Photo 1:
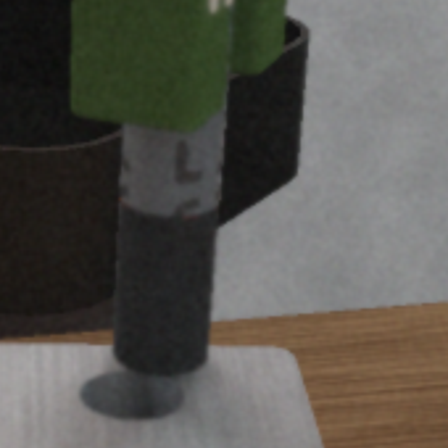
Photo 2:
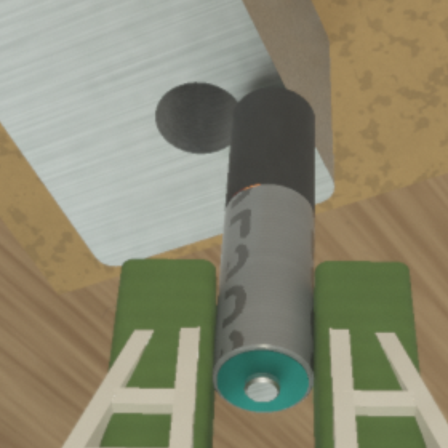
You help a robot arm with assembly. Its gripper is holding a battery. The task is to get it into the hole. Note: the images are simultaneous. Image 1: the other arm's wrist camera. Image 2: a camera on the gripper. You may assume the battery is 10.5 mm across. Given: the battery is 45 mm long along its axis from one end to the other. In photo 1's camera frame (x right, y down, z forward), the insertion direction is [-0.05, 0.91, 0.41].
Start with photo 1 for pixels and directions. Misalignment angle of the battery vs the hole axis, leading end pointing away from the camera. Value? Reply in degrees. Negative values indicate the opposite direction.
1.0

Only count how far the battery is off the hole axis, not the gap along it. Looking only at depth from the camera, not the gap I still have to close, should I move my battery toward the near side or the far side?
Toward the near side.
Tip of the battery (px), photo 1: (160, 356)
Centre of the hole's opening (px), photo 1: (132, 395)
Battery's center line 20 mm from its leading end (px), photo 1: (170, 186)
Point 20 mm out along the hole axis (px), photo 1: (140, 218)
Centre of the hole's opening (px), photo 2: (199, 118)
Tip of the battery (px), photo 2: (273, 119)
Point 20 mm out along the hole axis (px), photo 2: (190, 223)
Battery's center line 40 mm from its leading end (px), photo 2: (263, 353)
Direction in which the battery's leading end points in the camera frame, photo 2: [0.02, -0.72, 0.70]
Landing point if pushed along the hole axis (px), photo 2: (273, 118)
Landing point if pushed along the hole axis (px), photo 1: (160, 358)

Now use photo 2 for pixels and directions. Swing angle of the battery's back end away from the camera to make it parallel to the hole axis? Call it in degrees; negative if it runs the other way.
-0.6
